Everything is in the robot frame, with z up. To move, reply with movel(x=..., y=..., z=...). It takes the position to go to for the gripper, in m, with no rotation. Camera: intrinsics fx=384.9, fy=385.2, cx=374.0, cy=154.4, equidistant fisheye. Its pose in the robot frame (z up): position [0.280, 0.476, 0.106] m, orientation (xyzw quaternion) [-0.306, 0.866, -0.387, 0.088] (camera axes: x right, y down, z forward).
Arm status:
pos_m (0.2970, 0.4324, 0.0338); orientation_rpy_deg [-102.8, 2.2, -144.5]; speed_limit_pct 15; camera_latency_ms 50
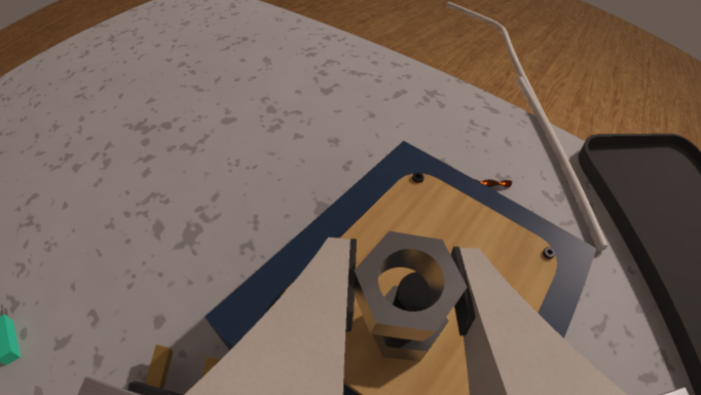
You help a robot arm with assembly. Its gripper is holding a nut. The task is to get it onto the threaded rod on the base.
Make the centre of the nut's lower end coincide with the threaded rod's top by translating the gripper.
movel(x=0.2953, y=0.4243, z=0.0249)
